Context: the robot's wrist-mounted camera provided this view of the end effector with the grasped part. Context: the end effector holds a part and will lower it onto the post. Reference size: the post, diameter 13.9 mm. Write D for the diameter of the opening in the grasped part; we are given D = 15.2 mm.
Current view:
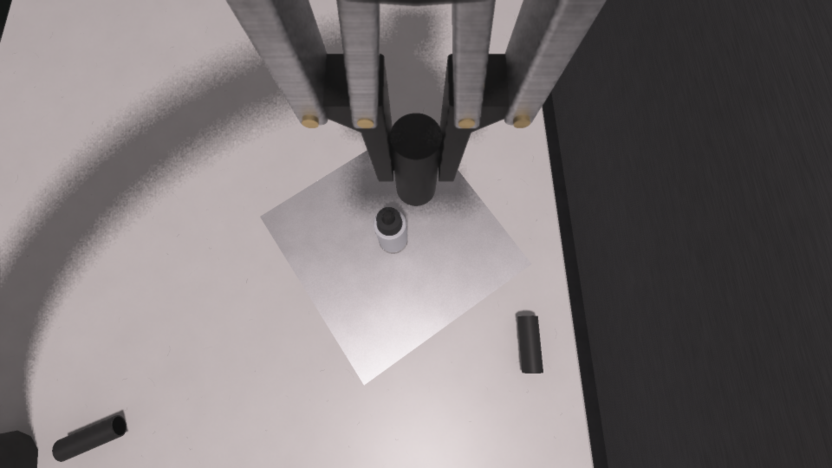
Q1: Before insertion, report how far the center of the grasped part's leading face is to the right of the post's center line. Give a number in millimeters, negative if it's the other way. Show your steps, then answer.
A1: Lower end at [416, 187], post at [387, 214]
Gap along the axis ≈ 22.7 mm
Pushed straight on, it lands at [416, 204]
Its miss has a component of 29.7 px to the right
Scale that way ≈ 1.99 px/mm
Offset = 29.7 / 1.99 = 14.9 mm
Final answer: 14.9
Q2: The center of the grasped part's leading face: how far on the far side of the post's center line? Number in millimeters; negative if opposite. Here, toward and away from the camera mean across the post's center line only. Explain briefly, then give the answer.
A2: Lower end at [416, 187], post at [387, 214]
Gap along the axis ≈ 22.7 mm
Pushed straight on, it lands at [416, 204]
Its miss has a component of 7.0 px further from the camera
Scale that way ≈ 1.89 px/mm
Offset = 7.0 / 1.89 = 3.7 mm
Final answer: 3.7
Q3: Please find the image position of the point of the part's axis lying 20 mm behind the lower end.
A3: [416, 169]
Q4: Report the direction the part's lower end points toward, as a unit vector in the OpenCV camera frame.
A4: [0.00, 0.27, 0.96]
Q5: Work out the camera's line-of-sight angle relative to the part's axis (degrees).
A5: 22
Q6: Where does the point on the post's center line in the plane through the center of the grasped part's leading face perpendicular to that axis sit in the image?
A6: [383, 199]
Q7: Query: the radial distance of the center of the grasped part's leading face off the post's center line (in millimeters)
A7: 15.3
